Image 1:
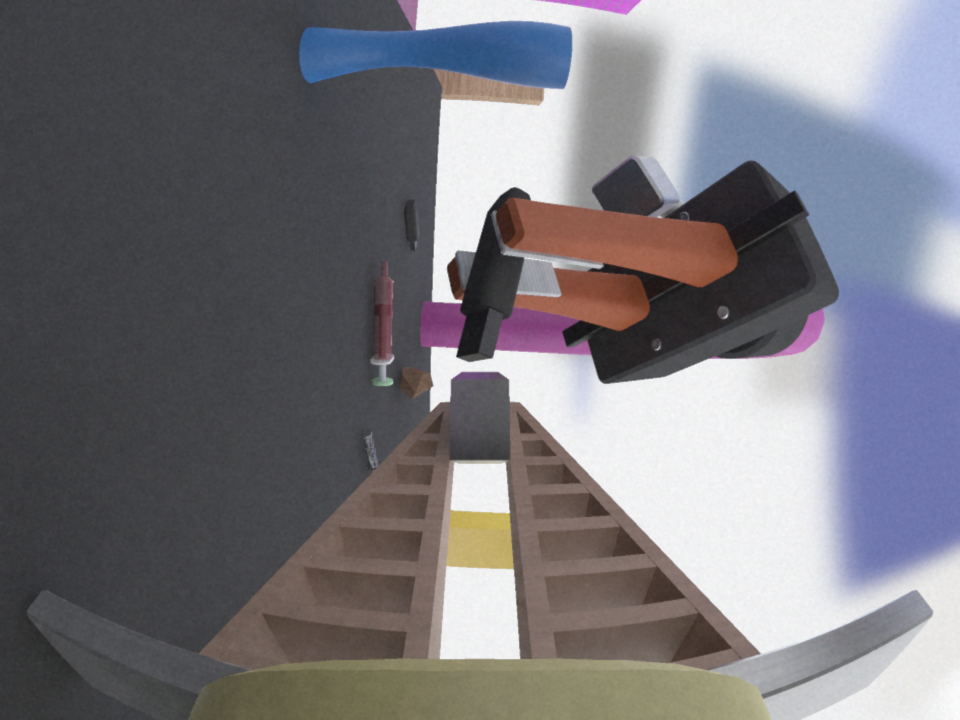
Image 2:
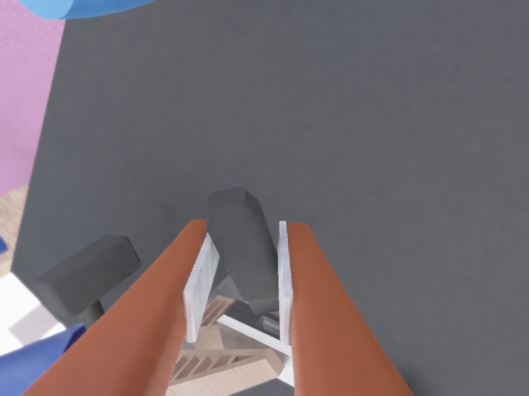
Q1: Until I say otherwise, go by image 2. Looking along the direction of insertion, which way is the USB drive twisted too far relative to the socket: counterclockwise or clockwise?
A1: counterclockwise
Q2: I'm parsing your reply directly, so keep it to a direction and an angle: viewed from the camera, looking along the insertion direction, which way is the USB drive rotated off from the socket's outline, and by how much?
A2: counterclockwise 32°
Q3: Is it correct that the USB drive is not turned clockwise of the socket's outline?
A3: Yes
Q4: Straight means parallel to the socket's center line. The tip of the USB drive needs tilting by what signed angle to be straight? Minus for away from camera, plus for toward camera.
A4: +10°
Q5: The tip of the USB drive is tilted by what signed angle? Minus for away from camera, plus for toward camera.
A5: -10°
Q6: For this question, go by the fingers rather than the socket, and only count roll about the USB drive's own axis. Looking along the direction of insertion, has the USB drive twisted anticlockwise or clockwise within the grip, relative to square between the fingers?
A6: anticlockwise
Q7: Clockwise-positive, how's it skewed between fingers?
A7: -3°
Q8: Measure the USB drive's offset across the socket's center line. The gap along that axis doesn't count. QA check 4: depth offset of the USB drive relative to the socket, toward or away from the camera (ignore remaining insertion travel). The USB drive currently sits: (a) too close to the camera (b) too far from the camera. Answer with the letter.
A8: b
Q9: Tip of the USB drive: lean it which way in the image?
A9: Left
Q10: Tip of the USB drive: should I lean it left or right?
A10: Left.
